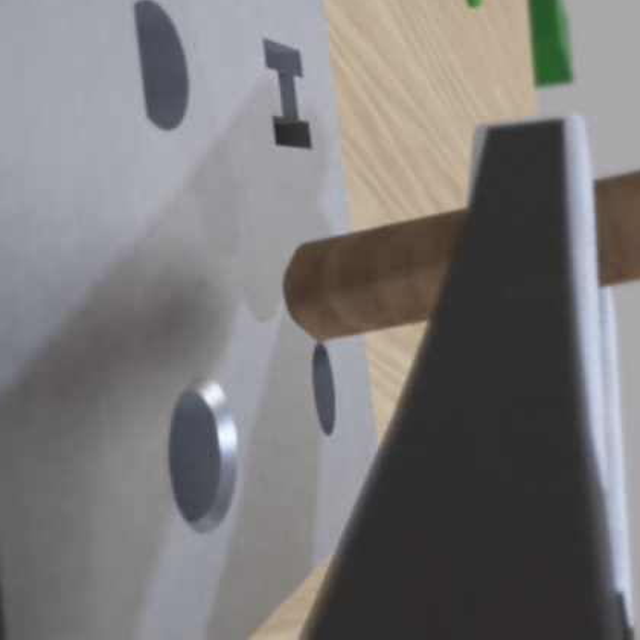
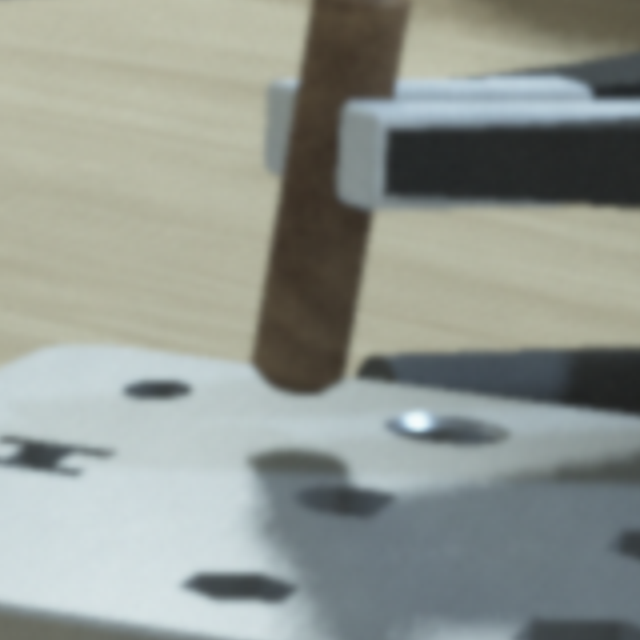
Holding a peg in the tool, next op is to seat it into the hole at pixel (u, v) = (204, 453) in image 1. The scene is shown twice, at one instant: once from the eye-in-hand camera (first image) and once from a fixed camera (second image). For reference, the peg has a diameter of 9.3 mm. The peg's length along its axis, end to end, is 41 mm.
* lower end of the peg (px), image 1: (299, 294)
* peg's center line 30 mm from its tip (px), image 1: (607, 231)
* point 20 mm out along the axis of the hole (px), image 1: (440, 429)
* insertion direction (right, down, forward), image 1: [-0.98, 0.13, 0.12]
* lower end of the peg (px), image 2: (295, 385)
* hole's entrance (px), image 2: (447, 429)
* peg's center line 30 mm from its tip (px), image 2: (346, 88)
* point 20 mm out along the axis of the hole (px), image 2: (462, 230)
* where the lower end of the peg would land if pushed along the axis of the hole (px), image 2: (291, 436)
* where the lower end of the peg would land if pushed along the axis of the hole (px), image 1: (247, 301)
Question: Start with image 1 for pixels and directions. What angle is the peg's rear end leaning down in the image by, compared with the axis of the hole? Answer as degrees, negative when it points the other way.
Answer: -4
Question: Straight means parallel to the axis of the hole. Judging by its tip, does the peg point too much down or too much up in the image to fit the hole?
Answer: down
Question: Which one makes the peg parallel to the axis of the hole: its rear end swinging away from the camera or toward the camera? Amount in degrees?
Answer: away, 8°
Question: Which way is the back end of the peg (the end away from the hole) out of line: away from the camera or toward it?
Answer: Toward it
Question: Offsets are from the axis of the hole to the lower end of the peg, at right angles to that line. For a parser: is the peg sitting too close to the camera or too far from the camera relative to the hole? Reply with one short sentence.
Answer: It is too far from the camera.
